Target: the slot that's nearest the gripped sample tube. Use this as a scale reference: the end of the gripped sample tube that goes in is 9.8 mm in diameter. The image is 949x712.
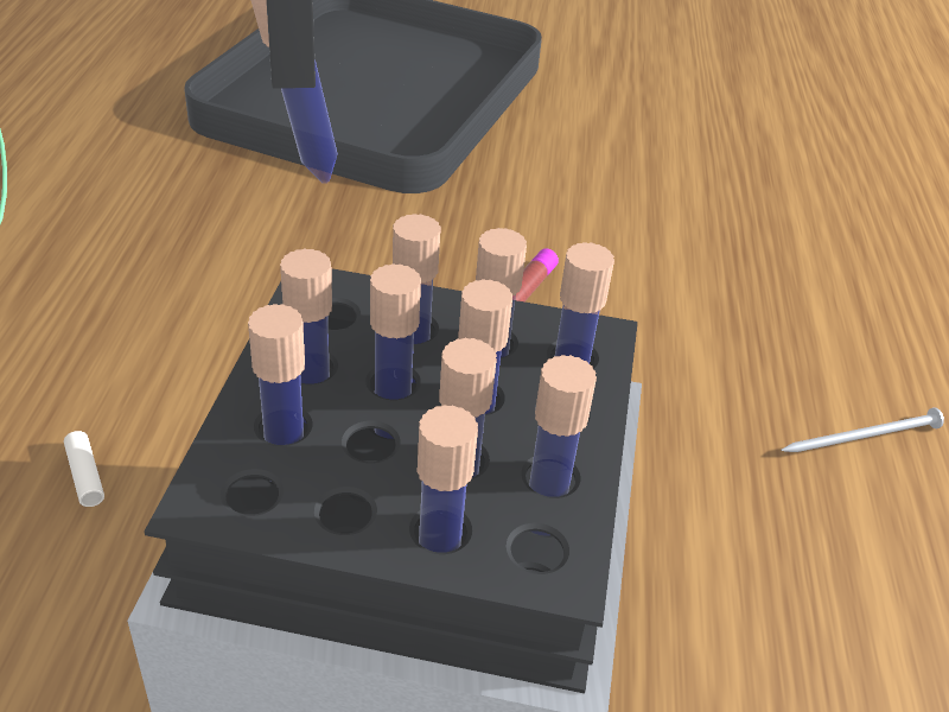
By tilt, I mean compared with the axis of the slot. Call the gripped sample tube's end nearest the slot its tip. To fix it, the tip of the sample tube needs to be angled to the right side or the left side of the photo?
It needs to be angled to the left side.

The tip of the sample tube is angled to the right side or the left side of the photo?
It is angled to the right side.

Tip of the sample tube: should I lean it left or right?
Left.

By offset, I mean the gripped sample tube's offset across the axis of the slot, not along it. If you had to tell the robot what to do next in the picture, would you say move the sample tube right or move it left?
I'd say move it right.

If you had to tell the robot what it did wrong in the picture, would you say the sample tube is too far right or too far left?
I'd say it's too far left.

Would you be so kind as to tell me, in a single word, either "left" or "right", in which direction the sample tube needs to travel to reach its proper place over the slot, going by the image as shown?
right

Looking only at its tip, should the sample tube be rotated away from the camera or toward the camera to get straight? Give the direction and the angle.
Toward the camera, 10°

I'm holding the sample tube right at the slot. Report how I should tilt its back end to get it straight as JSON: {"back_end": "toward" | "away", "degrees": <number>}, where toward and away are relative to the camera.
{"back_end": "away", "degrees": 10}

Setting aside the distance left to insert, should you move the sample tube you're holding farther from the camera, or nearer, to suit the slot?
Nearer
